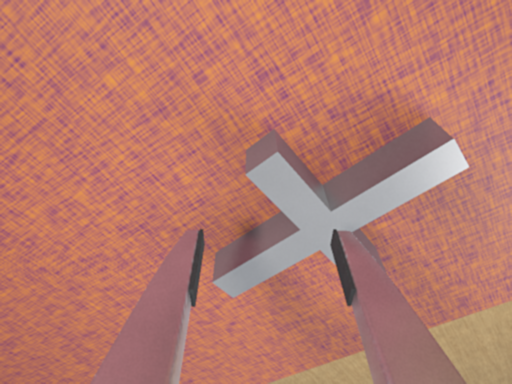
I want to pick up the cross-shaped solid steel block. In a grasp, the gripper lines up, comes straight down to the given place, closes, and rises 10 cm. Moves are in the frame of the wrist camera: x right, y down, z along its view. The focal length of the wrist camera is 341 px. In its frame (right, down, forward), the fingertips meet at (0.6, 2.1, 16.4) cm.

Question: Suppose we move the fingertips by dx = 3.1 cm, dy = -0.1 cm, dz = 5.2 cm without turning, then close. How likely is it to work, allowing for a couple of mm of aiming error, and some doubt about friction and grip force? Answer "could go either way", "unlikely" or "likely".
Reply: could go either way
